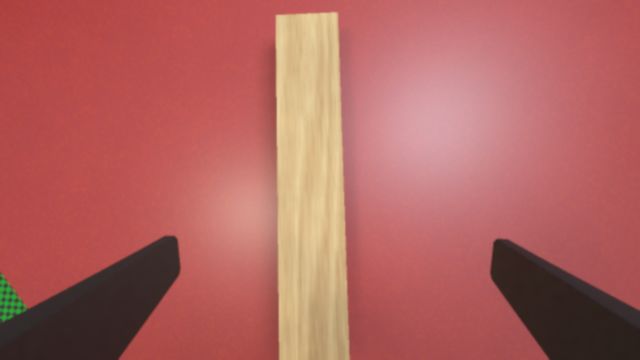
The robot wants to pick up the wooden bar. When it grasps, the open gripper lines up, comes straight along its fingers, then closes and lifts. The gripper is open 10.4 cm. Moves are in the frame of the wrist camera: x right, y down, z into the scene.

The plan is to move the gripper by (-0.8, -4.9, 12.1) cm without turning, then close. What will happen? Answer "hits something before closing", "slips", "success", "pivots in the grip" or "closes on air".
success

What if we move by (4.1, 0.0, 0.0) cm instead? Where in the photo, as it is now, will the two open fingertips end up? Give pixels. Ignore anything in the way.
(299, 254) and (615, 257)
